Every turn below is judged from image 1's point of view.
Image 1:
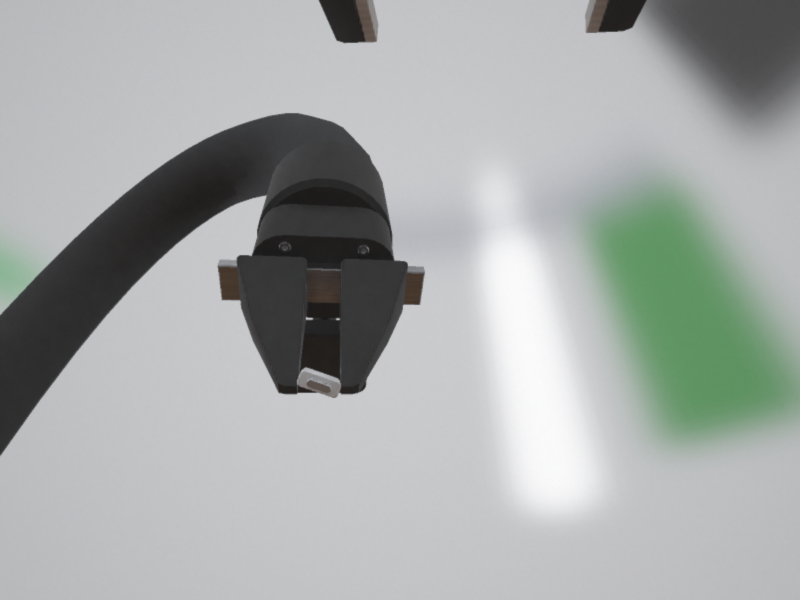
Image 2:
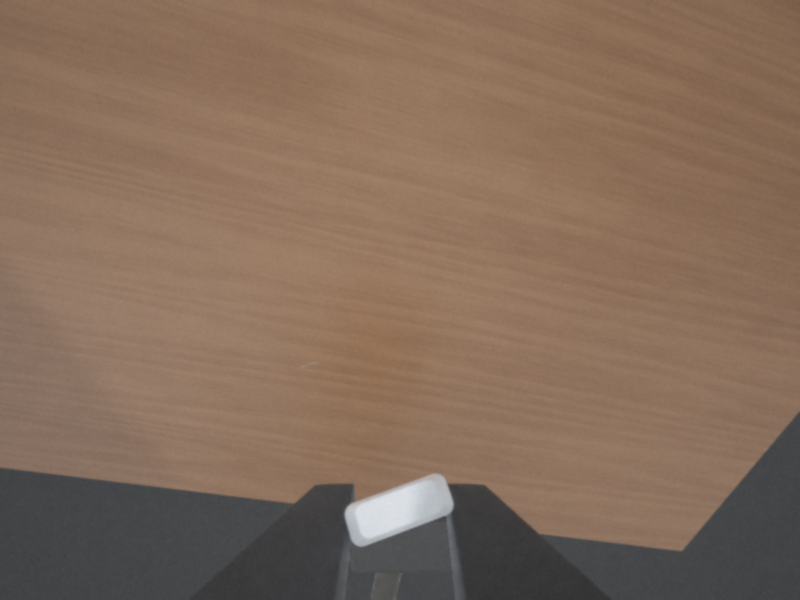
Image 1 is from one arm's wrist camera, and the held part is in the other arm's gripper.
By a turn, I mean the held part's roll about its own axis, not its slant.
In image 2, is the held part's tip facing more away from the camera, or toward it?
Away
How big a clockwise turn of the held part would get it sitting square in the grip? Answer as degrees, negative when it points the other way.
-19
